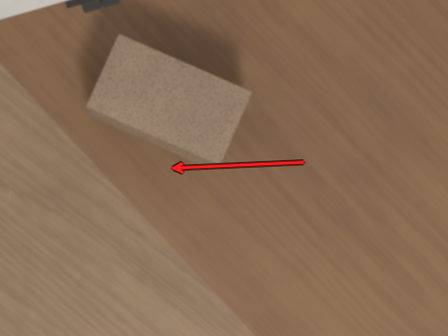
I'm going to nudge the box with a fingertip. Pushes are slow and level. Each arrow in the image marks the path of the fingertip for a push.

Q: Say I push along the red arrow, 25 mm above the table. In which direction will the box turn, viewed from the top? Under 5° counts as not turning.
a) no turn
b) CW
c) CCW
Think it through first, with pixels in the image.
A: The push goes from (302, 162) to (173, 168).
In the image, it goes mostly left.
The center of mass is at (168, 104).
The push's line passes below the center of mass.
Pushing left, below the center of mass, turns it clockwise.
Answer: b
